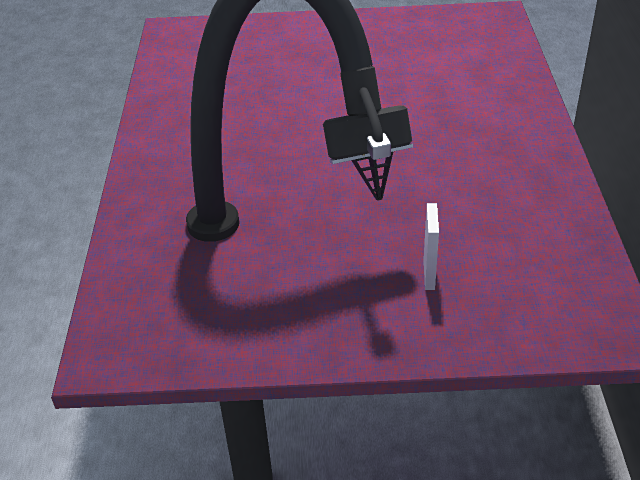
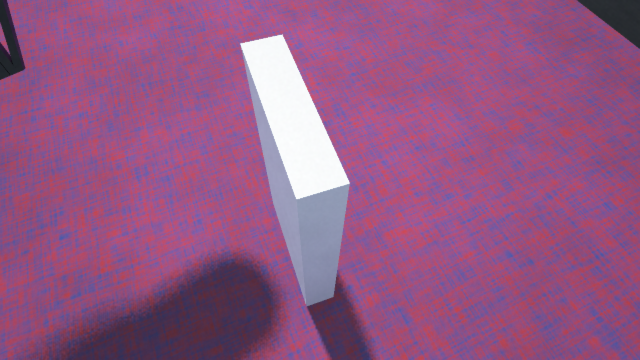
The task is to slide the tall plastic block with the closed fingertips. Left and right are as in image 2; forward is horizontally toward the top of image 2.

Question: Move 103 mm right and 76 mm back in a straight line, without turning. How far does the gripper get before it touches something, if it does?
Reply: All the way
